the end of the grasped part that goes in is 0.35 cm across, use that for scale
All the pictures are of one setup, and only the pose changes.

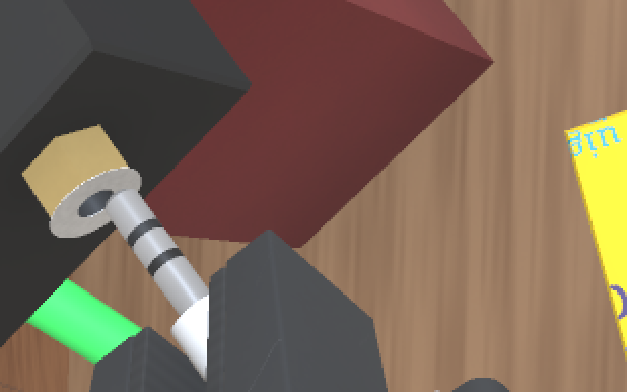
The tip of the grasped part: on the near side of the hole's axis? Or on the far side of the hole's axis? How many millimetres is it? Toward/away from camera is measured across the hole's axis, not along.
2.4 mm to the near side
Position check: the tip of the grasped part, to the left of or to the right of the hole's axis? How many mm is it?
2.0 mm right
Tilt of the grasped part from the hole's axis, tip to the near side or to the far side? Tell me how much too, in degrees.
2 degrees to the near side
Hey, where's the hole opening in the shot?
[95, 203]
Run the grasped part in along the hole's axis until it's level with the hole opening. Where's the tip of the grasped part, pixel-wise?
[107, 181]
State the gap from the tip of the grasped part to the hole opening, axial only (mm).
1.9

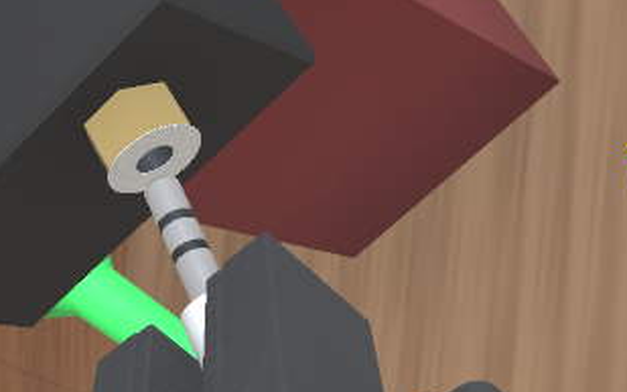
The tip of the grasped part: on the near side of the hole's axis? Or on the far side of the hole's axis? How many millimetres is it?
0.7 mm to the near side
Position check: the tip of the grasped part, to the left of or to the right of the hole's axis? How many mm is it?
0.8 mm left
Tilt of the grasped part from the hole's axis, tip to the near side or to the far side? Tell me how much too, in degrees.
3 degrees to the far side
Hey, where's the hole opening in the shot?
[154, 159]
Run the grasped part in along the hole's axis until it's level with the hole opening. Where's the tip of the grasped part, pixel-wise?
[145, 160]
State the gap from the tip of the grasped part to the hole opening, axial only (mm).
2.9
